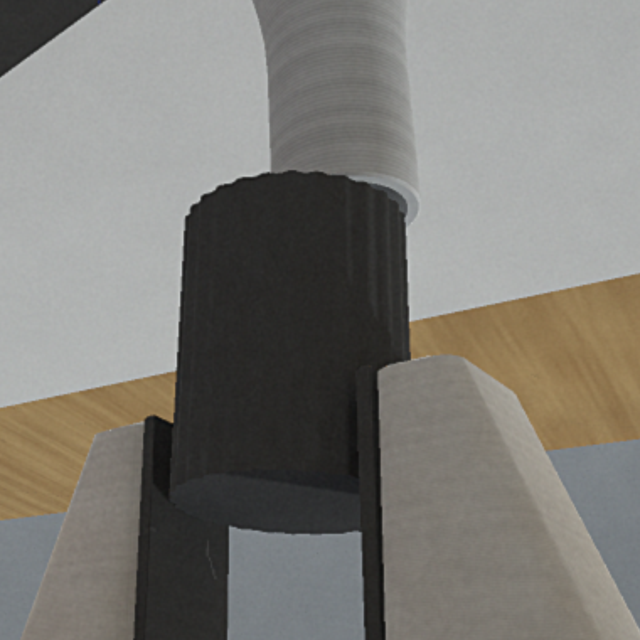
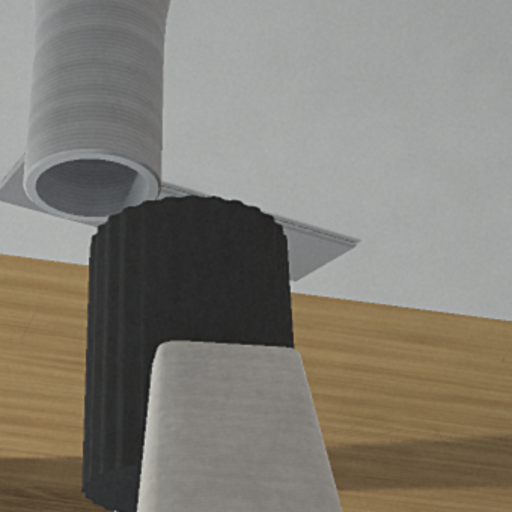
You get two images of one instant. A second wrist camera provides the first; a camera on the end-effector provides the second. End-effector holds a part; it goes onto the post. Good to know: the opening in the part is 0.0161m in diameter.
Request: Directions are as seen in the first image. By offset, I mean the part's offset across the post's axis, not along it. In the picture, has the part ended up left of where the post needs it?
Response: Yes

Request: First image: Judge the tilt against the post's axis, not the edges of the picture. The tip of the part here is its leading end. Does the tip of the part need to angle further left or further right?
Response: Further left

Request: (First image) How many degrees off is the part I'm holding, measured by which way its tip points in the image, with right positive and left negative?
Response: 3°

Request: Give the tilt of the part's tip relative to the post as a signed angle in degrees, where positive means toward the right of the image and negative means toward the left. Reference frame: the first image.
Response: +3°

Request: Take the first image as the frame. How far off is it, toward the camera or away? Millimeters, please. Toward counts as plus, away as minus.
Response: +9.2 mm

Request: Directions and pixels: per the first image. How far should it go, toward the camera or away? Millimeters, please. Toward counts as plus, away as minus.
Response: -9.2 mm
